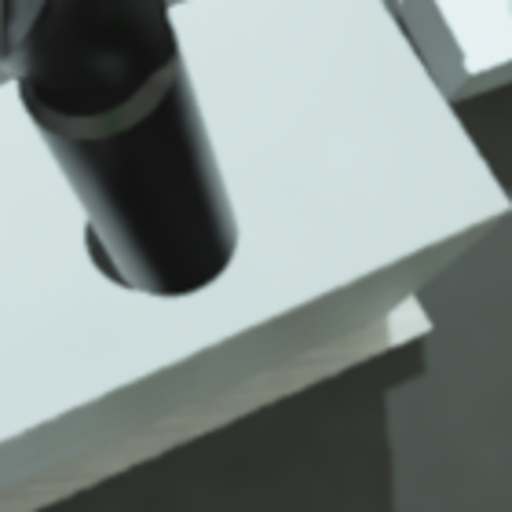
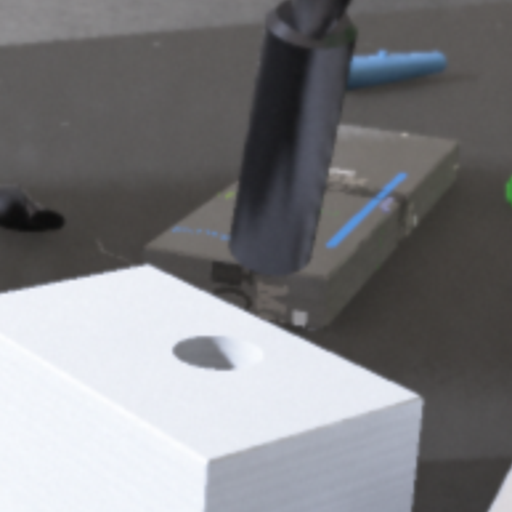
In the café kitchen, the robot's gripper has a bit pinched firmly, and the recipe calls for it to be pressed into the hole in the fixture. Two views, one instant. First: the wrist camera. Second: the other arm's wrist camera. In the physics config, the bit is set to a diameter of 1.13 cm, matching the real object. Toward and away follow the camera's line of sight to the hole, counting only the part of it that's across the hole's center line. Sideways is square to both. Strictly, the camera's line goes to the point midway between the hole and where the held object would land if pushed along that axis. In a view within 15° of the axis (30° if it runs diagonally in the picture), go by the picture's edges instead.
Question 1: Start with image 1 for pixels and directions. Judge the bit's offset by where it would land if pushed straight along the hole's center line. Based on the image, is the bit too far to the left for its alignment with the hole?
No

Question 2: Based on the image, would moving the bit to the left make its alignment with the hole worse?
No

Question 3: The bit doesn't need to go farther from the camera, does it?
Yes, it does.

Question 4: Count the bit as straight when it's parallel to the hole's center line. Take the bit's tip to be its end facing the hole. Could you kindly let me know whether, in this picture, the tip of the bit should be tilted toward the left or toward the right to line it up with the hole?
The tip should be tilted toward the left.

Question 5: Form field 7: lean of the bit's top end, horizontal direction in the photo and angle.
Left, 19°
